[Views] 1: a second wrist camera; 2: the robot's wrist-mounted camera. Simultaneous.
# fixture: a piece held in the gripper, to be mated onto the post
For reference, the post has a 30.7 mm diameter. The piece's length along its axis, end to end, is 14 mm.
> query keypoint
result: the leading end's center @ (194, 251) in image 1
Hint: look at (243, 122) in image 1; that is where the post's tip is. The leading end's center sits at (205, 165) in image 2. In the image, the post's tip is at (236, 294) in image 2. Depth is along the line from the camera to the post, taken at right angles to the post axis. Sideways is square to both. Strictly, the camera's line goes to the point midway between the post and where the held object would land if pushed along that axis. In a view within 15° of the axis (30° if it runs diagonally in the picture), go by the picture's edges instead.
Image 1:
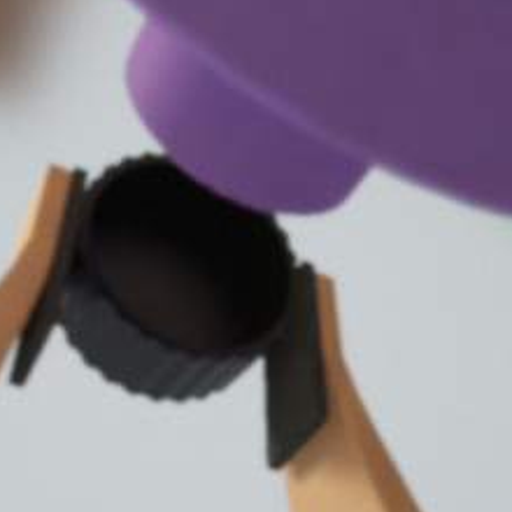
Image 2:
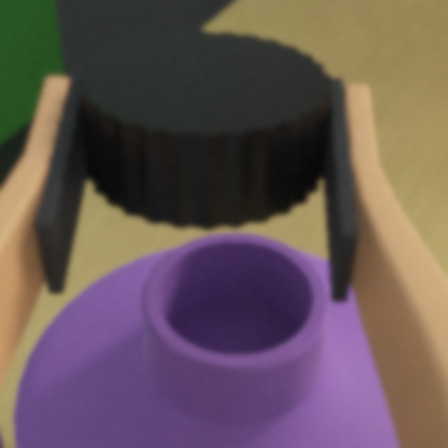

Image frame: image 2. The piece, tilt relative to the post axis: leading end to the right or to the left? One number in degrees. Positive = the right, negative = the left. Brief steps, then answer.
Leading end at (205, 165)
10 mm back along its center line: (205, 103)
If it were straight, that would be at (205, 109)
The difference has a component of 0.1 px to the right
At about 7.11 px/mm, that's 0.1 / 7.11 = 0.0 mm
Its tail end leans asin(0.0 / 10) = 0° that way
So: 0
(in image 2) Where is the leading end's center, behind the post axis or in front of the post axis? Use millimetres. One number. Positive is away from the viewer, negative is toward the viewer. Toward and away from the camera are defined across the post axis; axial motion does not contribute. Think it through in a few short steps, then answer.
Image 2: leading end at (205, 165), post at (236, 294)
Image 1: leading end at (194, 251), post at (243, 122)
Let g be the gap along the axis, d the offset away from image 2's camera, and s the offset to the right in image 2
s ≈ -4.9 mm
In image 2 it looks 18.9 mm out along the axis: 0.68 g + 0.73 d + 0.02 s = 18.9
In image 1 it looks 18.4 mm out along the axis: 0.86 g - 0.49 d + 0.13 s = 18.4
Solving: g = 24.1 mm, d = 3.5 mm
So: 3.5
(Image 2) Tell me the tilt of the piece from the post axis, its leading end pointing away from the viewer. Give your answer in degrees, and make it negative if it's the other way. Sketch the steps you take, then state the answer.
If it were straight, the piece would be seen about 51° from end-on
It's seen about 61° from end-on
Its tail end leans 61 - 51 = 10° away from the viewer, so its leading end points toward the viewer
So: -10
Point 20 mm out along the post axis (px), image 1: (172, 234)
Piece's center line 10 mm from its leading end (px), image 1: (167, 286)
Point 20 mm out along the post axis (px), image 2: (238, 201)
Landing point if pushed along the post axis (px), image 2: (206, 278)
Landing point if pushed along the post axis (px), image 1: (280, 122)
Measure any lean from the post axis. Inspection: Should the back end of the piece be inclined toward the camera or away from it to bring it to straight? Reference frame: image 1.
The back end should be inclined 9° toward the camera.
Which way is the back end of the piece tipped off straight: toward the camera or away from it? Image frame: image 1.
The back end is tipped away from the camera.
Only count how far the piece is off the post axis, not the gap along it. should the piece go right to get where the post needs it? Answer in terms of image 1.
no
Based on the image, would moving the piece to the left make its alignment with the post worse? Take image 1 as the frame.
No
